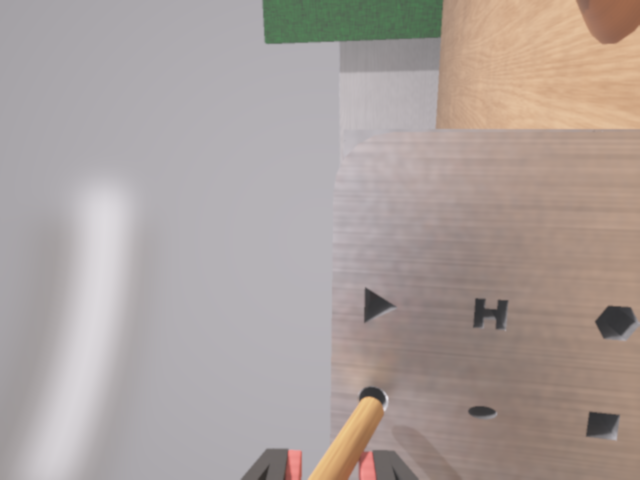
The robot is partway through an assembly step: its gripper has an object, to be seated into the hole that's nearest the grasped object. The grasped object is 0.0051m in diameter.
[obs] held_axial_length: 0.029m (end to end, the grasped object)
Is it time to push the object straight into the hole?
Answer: Not yet. Swing the object's rear end 13 degrees right, pivoting on its leading end. Then slide it straight in.
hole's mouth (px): (372, 400)
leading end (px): (371, 409)
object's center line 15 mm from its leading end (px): (343, 454)
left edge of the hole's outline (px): (358, 397)
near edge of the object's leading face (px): (373, 397)
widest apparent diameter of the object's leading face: 27 px
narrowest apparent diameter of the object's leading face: 21 px
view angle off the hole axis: 30 degrees
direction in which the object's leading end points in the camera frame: [0.41, -0.18, 0.89]
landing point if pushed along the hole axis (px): (372, 400)
